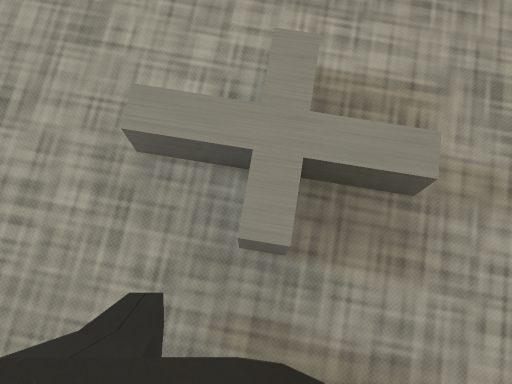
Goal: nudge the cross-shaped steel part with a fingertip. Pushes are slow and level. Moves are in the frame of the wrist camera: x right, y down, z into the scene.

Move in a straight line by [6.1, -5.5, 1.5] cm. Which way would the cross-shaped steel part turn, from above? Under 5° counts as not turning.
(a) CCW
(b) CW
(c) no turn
a
